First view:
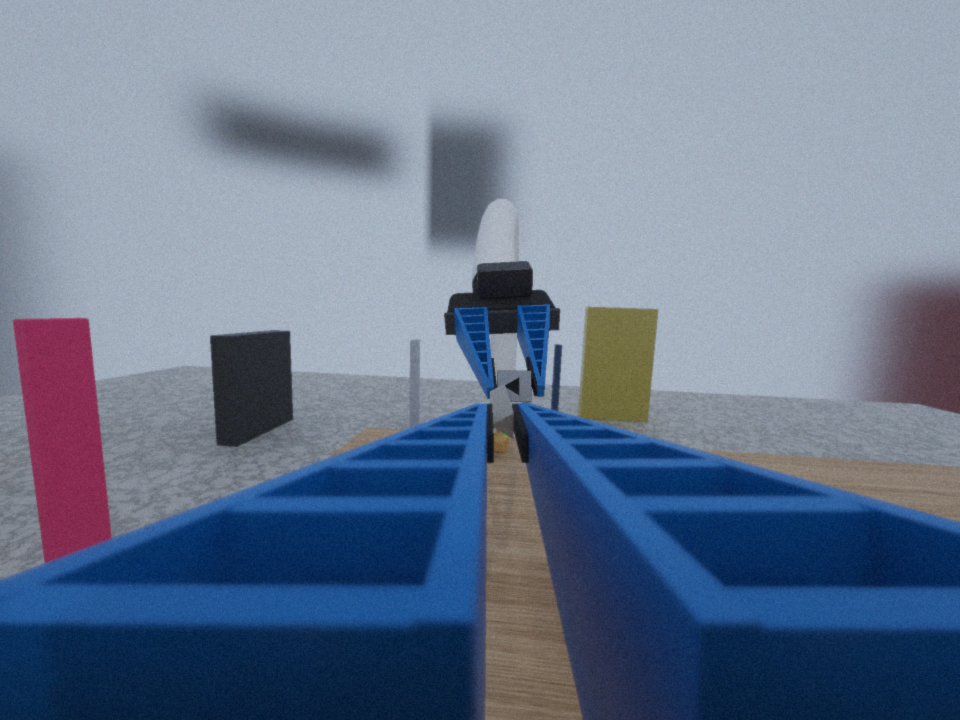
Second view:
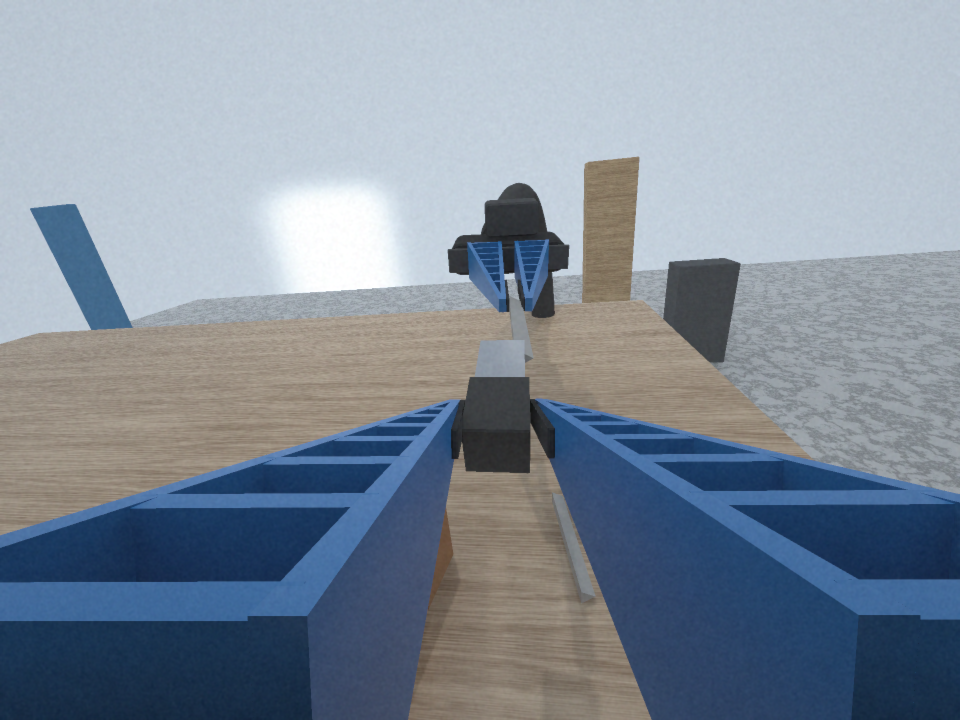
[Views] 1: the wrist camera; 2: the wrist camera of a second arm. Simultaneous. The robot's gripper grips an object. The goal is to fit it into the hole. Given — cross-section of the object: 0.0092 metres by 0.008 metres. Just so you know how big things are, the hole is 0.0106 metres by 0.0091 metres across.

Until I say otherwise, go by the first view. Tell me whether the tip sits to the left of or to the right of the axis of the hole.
left
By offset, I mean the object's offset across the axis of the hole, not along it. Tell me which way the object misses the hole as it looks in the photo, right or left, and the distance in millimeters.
Left, 8.0 millimeters
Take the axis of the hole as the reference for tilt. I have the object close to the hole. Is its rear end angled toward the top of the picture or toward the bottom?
Bottom
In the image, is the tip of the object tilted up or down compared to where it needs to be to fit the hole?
up
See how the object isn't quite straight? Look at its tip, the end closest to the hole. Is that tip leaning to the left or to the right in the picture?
Left
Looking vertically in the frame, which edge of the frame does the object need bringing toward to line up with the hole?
The top edge
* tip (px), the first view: x=499, y=391
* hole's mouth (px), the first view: x=514, y=386
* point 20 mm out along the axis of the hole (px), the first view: x=514, y=386
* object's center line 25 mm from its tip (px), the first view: x=501, y=399
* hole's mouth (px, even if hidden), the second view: x=502, y=356
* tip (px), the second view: x=521, y=358
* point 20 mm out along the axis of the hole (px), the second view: x=504, y=333
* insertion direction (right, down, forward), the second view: [-0.09, 0.57, -0.82]
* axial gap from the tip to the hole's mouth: 2.9 mm
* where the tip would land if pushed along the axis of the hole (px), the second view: x=521, y=362
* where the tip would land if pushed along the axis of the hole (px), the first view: x=499, y=391
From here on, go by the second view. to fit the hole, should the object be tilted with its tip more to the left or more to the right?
left
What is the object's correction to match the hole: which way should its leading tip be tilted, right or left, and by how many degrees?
Left, 3 degrees
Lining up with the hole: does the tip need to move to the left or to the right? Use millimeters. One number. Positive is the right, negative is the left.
-8.1
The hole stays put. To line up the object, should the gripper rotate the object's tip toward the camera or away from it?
Rotate the tip 8° away from the camera.
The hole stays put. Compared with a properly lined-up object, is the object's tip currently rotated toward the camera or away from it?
The tip is rotated 8° toward the camera.
